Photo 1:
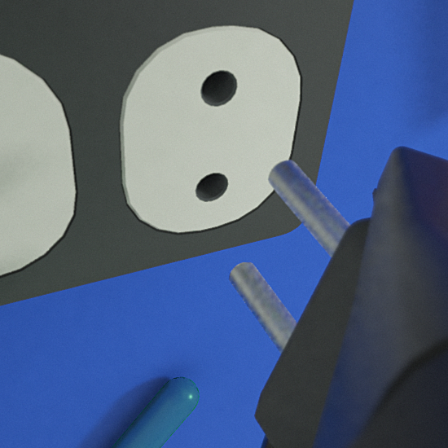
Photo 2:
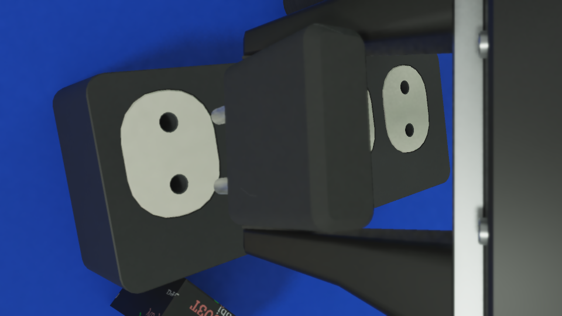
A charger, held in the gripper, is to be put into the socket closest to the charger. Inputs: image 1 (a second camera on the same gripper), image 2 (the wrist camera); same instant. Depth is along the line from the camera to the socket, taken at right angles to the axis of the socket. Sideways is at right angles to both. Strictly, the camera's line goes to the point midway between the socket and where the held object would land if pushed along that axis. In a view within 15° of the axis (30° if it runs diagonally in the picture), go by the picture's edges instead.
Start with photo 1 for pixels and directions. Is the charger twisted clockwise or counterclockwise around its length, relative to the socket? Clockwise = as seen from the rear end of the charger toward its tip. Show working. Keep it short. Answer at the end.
Across its tip, its midline runs from [246, 225] to [270, 221]
Matched to the socket, that would run from [246, 227] to [270, 219]
So it's rolled about 10° clockwise
=> clockwise
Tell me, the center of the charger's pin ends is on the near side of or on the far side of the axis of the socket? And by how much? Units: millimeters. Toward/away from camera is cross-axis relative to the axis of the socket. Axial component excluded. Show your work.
Photo 1: tip at [258, 223], socket at [215, 141]
Photo 2: tip at [218, 151], socket at [174, 153]
Let g be the gap along the axis, d the offset away from photo 1's camera, and s the offset to the right in photo 1
s ≈ -2.3 mm
In photo 1 it looks 12.7 mm out along the axis: 0.65 g + 0.76 d + 0.01 s = 12.7
In photo 2 it looks 11.9 mm out along the axis: 0.44 g - 0.61 d - 0.66 s = 11.9
Solving: g = 21.4 mm, d = -1.6 mm
=> 1.6 mm to the near side
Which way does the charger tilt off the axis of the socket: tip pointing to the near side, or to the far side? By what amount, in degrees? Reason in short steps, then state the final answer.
Tip at [258, 223]
20 mm back along its center line: [339, 326]
If it were straight, that would be at [331, 321]
The difference has a component of 9.9 px to the far side
At about 3.93 px/mm, that's 9.9 / 3.93 = 2.5 mm
Its rear end leans asin(2.5 / 20) = 7° that way, so its tip points to the near side
=> 7° to the near side
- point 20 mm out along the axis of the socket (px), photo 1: [271, 214]
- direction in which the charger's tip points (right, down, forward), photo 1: [-0.57, -0.68, 0.47]
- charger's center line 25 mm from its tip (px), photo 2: [265, 142]
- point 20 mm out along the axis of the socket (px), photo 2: [207, 153]
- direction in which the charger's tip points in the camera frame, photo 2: [-0.54, 0.08, 0.84]
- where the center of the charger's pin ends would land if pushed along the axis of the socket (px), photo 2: [182, 152]
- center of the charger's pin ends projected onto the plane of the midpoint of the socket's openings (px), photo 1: [199, 143]
